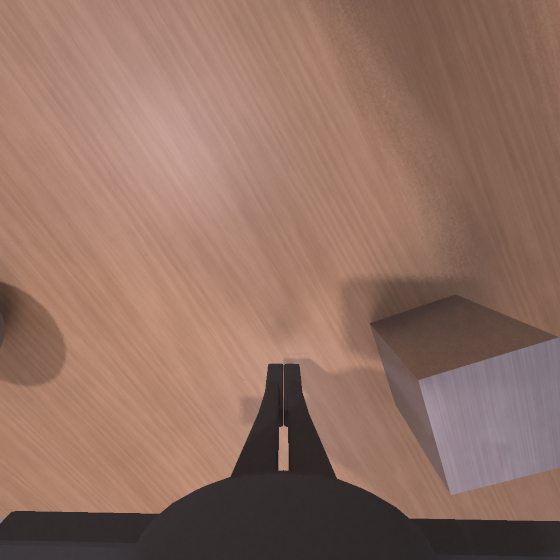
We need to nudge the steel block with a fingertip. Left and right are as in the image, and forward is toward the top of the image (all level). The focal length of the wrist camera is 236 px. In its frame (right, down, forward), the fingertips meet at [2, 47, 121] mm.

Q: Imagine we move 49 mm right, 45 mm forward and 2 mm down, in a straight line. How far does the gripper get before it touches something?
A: All the way

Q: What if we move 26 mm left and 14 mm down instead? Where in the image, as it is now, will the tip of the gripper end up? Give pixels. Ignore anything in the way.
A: [238, 355]

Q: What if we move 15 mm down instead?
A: [283, 354]

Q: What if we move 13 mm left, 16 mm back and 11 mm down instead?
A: [260, 383]

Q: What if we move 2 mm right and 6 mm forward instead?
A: [286, 359]
